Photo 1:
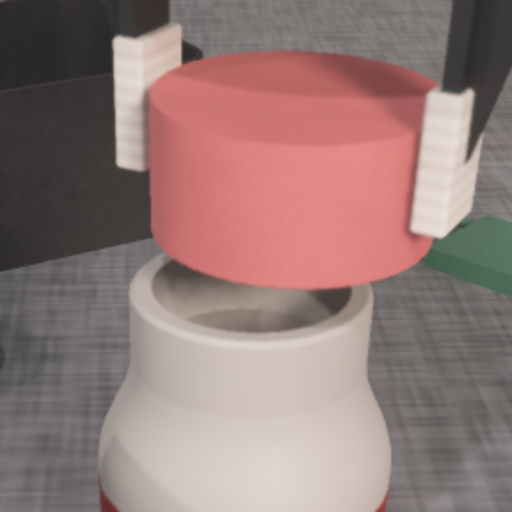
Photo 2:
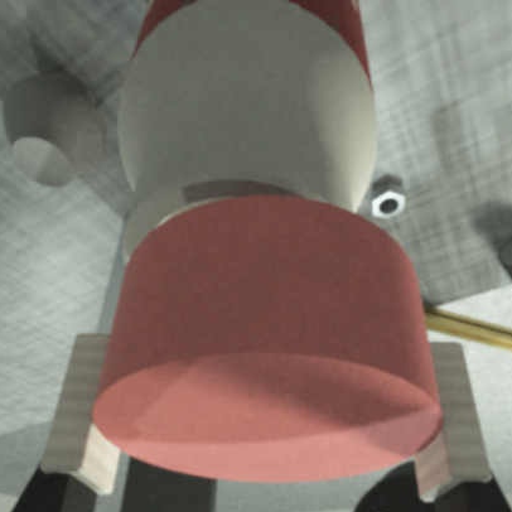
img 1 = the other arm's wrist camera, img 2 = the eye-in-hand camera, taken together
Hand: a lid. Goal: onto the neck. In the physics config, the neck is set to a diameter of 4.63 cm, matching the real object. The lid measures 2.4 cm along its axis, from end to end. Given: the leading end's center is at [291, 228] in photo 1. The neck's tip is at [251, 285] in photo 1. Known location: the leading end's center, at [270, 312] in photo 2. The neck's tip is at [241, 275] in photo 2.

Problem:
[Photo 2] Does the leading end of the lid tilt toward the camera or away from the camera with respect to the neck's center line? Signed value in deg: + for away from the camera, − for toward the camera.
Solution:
0
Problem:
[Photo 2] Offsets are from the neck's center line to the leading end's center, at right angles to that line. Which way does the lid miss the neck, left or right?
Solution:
right
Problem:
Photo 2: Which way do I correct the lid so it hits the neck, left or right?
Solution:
left
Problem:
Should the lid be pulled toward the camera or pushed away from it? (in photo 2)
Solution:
pushed
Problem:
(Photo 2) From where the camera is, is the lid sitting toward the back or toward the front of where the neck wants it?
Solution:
front
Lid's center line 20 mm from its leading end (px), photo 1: [297, 118]
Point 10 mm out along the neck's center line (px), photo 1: [253, 235]
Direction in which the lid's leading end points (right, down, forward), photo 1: [-0.01, 0.80, 0.60]
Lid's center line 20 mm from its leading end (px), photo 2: [268, 413]
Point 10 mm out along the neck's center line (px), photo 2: [238, 315]
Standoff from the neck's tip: 11.6 mm
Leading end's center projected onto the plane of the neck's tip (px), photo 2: [271, 264]
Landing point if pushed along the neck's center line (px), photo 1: [287, 286]
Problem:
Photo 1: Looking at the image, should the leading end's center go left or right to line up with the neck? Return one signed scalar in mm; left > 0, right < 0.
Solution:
6.9
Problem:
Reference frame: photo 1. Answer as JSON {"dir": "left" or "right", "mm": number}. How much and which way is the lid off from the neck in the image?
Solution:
{"dir": "right", "mm": 6.9}
